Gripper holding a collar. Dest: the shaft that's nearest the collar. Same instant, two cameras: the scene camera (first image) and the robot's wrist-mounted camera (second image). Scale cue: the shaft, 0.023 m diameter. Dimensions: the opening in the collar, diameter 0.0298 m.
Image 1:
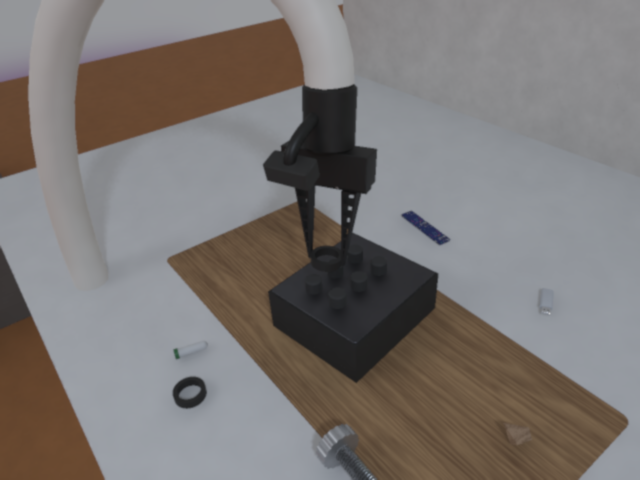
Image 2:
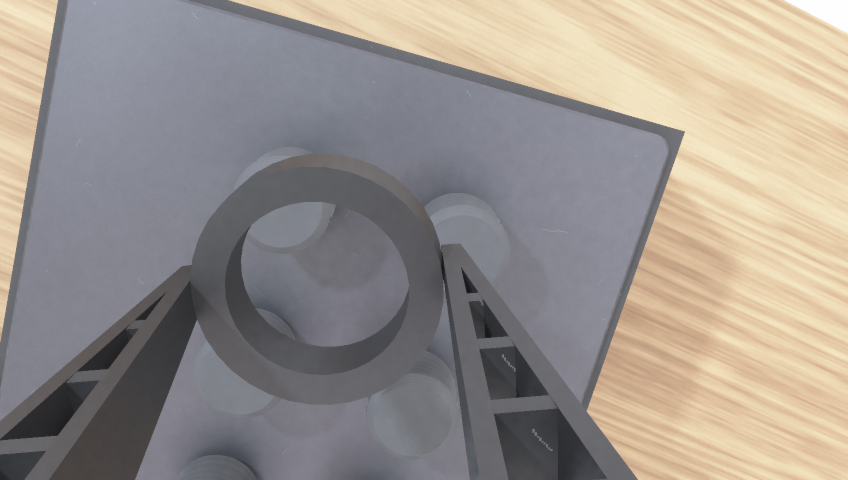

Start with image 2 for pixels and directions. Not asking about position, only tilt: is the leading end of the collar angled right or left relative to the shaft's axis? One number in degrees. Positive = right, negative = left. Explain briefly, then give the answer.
Leading end at [326, 268]
10 mm back along its center line: [318, 288]
If it were straight, that would be at [320, 285]
The difference has a component of 2.2 px left
At about 6.16 px/mm, that's 2.2 / 6.16 = 0.4 mm
Its back end leans asin(0.4 / 10) = 2° that way, so its leading end points right
Final answer: 2
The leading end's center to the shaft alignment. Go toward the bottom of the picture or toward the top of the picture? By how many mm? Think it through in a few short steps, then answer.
Leading end at [326, 268], shaft at [280, 207]
Gap along the axis ≈ 43.4 mm
Pushed straight on, it lands at [344, 217]
Its miss has a component of 11.2 px toward the bottom of the picture
Scale that way ≈ 4.31 px/mm
Offset = 11.2 / 4.31 = 2.6 mm
Final answer: up, 2.6 mm
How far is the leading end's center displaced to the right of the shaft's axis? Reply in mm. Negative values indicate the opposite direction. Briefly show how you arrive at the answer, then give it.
Leading end at [326, 268], shaft at [280, 207]
Gap along the axis ≈ 43.4 mm
Pushed straight on, it lands at [344, 217]
Its miss has a component of 63.4 px right
Scale that way ≈ 4.4 px/mm
Offset = 63.4 / 4.4 = 14.4 mm
Final answer: 14.4
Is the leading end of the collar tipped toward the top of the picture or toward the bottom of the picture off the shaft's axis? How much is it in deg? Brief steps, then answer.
Leading end at [326, 268]
10 mm back along its center line: [318, 288]
If it were straight, that would be at [320, 285]
The difference has a component of 3.5 px toward the bottom of the picture
At about 5.89 px/mm, that's 3.5 / 5.89 = 0.6 mm
Its back end leans asin(0.6 / 10) = 3° that way, so its leading end points toward the top of the picture
Final answer: up, 3 degrees
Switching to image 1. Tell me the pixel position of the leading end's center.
[326, 262]
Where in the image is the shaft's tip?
[337, 292]
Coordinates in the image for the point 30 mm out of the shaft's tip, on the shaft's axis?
[336, 274]
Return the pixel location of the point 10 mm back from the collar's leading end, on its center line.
[326, 255]
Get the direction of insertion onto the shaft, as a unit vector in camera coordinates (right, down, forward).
[0.05, 0.81, 0.58]
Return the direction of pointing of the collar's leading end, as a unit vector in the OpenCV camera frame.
[-0.01, 0.83, 0.55]
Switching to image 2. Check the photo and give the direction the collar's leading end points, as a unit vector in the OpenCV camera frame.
[0.01, -0.29, 0.96]
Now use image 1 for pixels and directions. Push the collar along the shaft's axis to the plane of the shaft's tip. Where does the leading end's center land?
[328, 288]
